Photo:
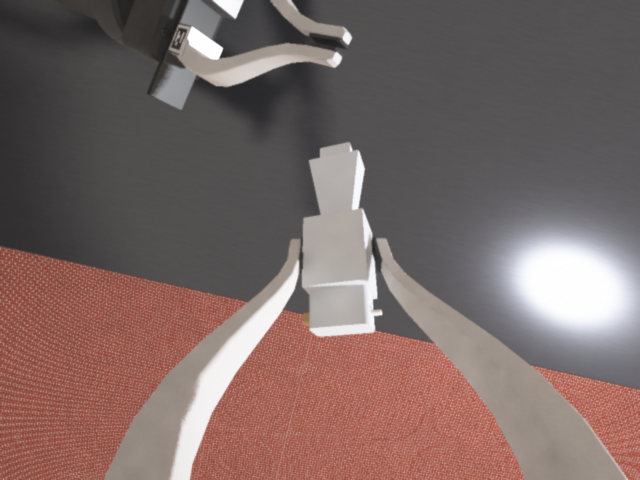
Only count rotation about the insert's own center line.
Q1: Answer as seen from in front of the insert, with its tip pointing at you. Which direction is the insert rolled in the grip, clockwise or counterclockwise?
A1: clockwise
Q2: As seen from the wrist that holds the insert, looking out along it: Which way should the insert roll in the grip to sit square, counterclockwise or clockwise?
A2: clockwise
